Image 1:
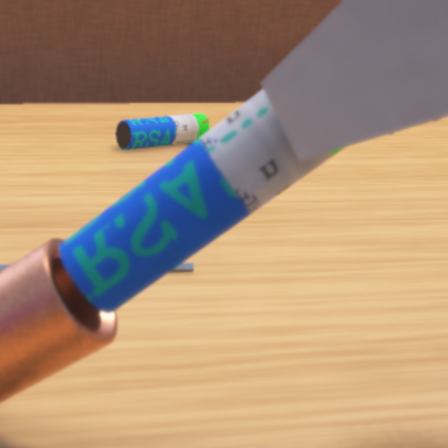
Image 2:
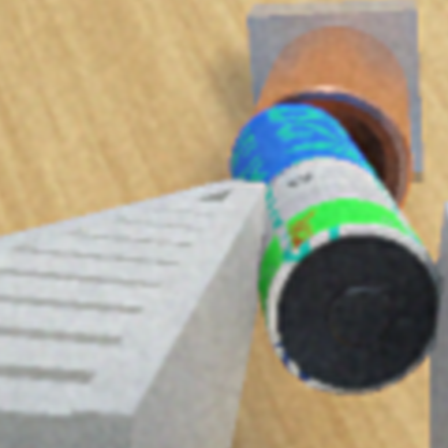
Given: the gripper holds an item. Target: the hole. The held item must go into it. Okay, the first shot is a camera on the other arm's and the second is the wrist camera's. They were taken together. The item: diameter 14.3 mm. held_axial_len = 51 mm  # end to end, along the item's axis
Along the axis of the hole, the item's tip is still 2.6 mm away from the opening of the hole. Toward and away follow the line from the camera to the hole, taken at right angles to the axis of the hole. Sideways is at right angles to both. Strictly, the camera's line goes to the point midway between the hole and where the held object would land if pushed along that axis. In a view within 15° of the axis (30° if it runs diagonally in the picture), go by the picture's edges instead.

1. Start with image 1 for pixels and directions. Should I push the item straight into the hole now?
Not yet. Tilt the item's tail end 6 degrees toward the bottom of the picture and 10 degrees nearer to the camera, pivoting on its tip. Move the item 1.4 mm toward the bottom of the picture and 3.9 mm further from the camera. Then guide it straight in.

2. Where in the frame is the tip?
(83, 280)

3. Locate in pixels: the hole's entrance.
(83, 290)

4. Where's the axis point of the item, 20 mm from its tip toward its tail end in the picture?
(183, 207)

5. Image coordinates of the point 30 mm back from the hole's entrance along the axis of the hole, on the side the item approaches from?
(237, 199)

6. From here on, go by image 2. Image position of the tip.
(291, 163)

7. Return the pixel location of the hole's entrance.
(325, 171)

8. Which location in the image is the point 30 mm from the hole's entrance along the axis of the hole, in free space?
(309, 270)

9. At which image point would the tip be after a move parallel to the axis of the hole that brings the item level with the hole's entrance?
(293, 156)

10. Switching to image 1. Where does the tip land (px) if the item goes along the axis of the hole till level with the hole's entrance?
(71, 287)

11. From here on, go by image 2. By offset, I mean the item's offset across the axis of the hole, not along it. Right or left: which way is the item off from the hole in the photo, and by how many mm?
Left, 4.0 mm

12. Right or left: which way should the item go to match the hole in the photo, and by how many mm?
Right, 4.0 mm
